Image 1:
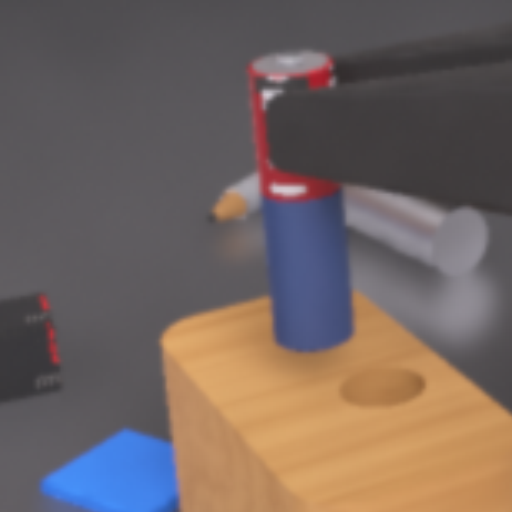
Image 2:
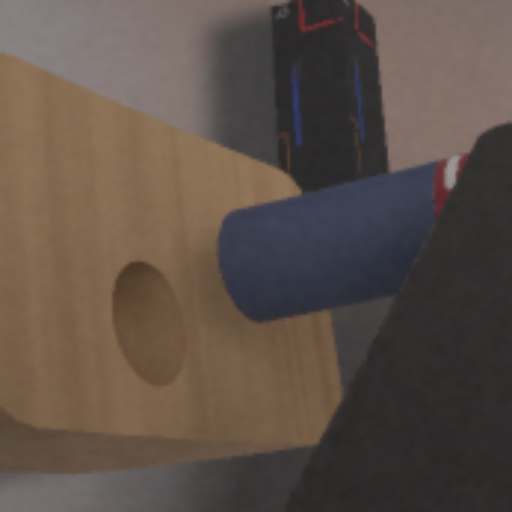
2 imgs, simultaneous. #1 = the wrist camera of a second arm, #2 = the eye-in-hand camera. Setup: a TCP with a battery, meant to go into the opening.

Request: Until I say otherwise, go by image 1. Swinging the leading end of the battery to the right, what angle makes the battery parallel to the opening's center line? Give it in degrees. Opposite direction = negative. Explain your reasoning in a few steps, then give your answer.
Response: Leading end at [314, 335]
50 mm back along its center line: [290, 62]
If it were straight, that would be at [290, 62]
The difference has a component of 0.0 px to the right
At about 5.94 px/mm, that's 0.0 / 5.94 = 0.0 mm
Its rear end leans asin(0.0 / 50) = 0° that way
=> 0
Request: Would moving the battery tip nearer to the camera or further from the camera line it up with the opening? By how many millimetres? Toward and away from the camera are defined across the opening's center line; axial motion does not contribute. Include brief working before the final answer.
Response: Image 1: leading end at [314, 335], opening at [382, 387]
Image 2: leading end at [246, 266], opening at [150, 323]
Let g be the gap along the axis, d the offset away from image 1's camera, and s the offset to the right in image 1
s ≈ -11.0 mm
In image 1 it looks 9.9 mm out along the axis: 0.89 g + 0.45 d + 0.01 s = 9.9
In image 2 it looks -4.8 mm across the axis (down is positive): 0.56 d + 0.83 s = -4.8
Solving: g = 7.3 mm, d = 7.7 mm
=> 7.7 mm nearer
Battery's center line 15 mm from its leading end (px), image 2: [358, 242]
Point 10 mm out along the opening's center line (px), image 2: [225, 310]
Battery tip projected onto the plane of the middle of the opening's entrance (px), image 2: [195, 277]
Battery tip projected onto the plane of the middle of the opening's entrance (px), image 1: [318, 373]
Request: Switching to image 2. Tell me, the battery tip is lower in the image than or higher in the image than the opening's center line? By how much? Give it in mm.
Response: 4.5 mm higher
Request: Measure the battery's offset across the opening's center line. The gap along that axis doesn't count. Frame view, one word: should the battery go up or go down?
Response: down
